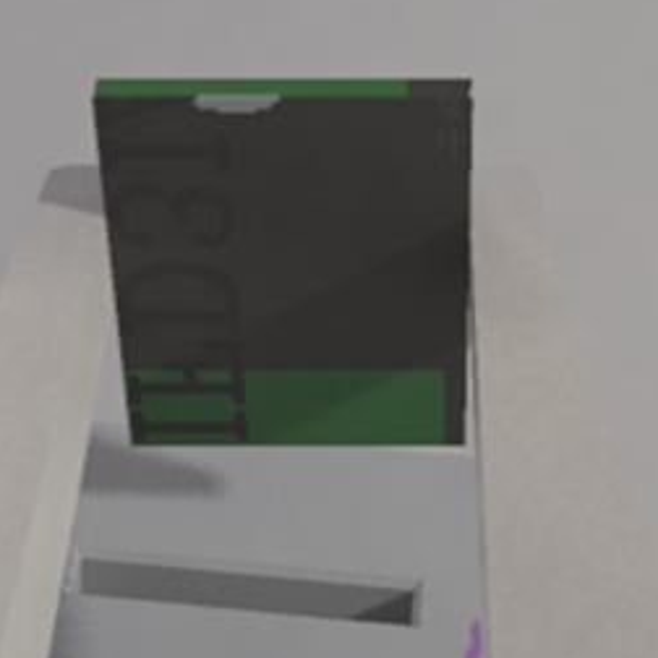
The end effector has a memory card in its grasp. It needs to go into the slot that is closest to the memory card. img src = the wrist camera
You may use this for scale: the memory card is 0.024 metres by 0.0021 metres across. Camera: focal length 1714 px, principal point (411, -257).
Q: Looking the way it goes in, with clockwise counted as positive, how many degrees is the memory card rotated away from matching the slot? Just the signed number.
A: -3.5

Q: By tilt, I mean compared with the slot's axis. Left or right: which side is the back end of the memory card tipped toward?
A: Left

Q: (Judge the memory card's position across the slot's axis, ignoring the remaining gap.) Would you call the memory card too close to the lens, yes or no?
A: No

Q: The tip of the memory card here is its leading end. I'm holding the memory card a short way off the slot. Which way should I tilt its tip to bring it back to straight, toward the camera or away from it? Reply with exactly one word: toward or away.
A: toward

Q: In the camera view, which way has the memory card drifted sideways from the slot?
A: To the right

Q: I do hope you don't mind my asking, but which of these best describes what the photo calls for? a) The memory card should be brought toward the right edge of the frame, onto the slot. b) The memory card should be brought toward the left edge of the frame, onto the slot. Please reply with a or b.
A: b
